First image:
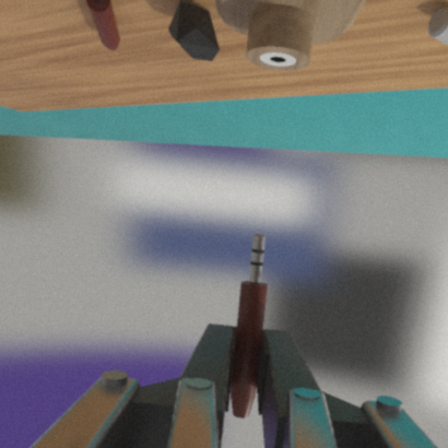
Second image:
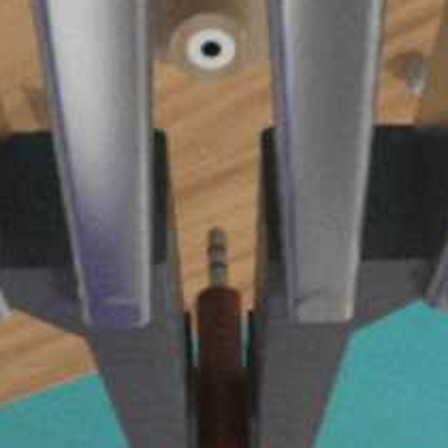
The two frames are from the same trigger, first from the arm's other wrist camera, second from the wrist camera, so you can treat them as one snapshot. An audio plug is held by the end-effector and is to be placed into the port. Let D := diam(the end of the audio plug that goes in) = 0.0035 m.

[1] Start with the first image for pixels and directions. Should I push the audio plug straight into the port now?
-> Yes. It's lined up and straight, so guide it straight in.
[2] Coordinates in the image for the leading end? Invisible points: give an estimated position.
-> [259, 234]
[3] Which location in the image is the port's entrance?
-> [278, 59]
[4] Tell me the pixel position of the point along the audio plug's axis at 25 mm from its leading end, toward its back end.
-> [250, 320]
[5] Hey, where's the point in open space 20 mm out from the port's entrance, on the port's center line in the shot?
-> [269, 143]
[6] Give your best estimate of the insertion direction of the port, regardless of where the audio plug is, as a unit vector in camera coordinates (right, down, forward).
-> [0.10, -0.96, -0.25]
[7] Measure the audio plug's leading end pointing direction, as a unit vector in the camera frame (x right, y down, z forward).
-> [0.10, -0.96, -0.25]
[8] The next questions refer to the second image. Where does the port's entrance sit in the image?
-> [211, 49]
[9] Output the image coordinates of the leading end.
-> [216, 231]
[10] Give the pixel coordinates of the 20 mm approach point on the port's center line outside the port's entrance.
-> [213, 127]
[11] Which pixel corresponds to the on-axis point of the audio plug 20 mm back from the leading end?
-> [219, 329]
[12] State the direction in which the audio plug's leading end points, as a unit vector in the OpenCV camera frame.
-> [-0.04, -0.92, 0.40]
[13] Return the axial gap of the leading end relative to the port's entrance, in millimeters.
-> 43.8
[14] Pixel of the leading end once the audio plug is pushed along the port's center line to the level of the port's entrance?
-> [211, 49]
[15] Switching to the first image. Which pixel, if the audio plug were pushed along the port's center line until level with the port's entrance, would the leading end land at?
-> [278, 59]
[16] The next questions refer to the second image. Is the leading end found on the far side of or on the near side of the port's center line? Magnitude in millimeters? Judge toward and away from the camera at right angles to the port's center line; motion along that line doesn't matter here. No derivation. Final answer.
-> 0.0 mm
